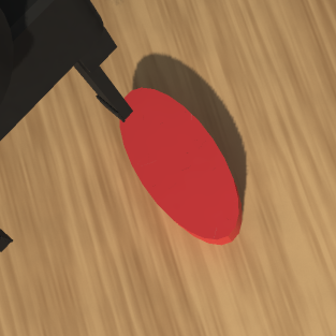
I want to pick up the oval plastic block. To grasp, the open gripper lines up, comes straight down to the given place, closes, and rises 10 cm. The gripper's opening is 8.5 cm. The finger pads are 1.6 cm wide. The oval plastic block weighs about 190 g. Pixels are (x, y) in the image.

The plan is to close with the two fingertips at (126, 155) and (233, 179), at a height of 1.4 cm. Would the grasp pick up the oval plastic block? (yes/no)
no
